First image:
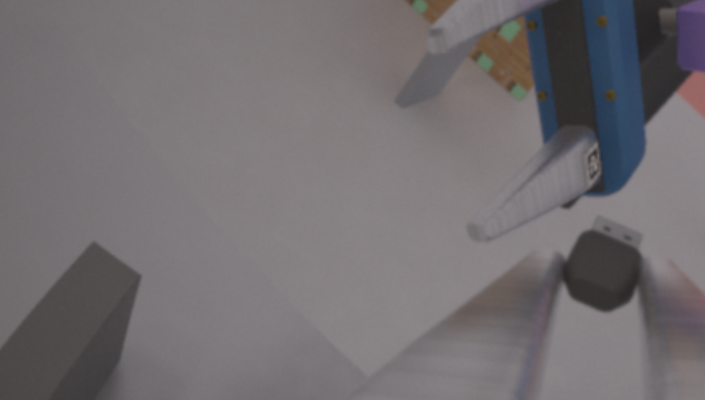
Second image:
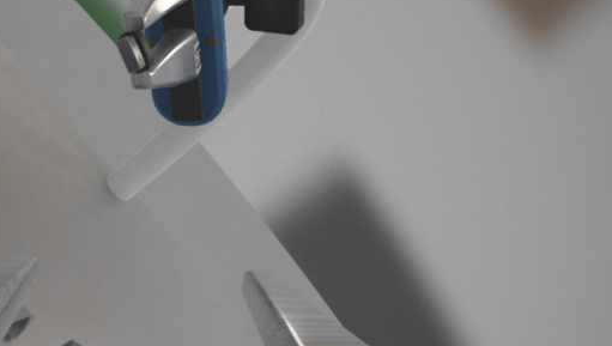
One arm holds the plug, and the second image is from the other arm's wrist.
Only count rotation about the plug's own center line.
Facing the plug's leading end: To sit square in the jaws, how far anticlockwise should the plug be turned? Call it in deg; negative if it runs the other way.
-18

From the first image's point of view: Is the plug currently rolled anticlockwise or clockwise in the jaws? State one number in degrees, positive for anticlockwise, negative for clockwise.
-18

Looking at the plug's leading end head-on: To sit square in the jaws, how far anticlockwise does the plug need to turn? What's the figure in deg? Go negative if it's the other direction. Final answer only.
-18

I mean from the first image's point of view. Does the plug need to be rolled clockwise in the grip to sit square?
no
